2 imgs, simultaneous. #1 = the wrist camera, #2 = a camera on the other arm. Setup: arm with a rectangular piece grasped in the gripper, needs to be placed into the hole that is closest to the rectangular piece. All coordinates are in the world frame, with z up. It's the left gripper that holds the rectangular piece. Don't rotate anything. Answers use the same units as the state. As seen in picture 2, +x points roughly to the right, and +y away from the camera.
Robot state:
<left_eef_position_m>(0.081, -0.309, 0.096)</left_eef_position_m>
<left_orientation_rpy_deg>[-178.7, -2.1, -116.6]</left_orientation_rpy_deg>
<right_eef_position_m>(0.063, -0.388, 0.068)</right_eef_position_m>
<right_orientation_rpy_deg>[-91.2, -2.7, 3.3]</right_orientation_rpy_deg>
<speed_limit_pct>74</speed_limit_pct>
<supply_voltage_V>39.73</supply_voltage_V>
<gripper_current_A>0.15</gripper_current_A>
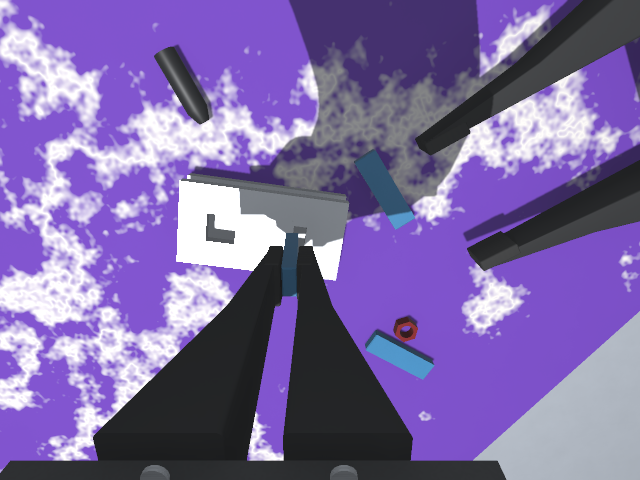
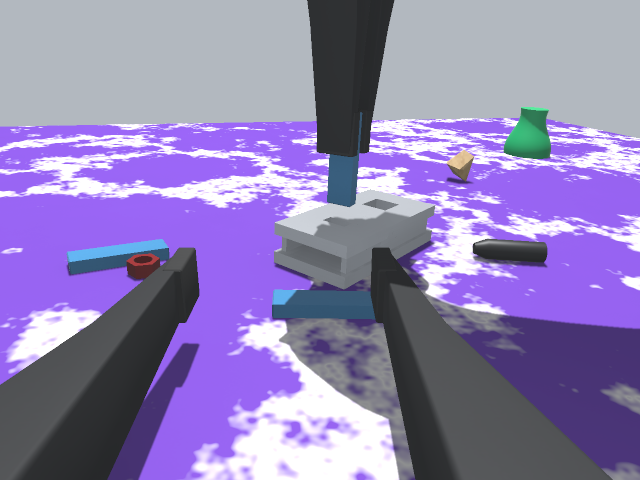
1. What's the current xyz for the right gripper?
(0.063, -0.388, 0.068)

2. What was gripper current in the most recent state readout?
0.15 A
